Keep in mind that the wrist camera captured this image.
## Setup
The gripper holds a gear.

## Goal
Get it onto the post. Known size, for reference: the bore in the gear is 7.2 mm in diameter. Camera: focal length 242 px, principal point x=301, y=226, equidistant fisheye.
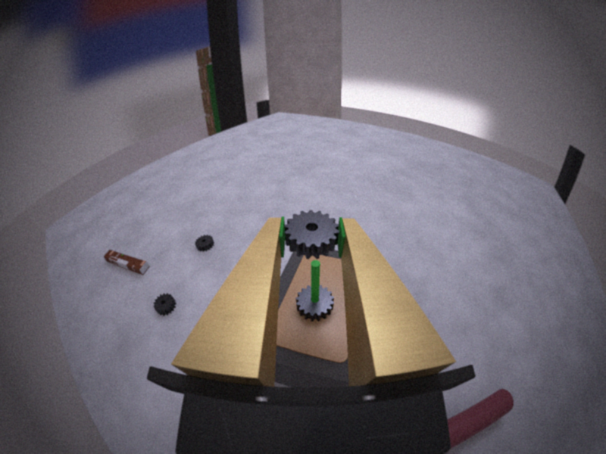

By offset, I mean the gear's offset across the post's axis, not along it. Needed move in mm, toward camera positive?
-4 mm

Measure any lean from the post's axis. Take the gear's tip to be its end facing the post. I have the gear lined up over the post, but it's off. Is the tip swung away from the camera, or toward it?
Away from the camera.

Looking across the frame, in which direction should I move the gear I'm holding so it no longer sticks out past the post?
To the right.
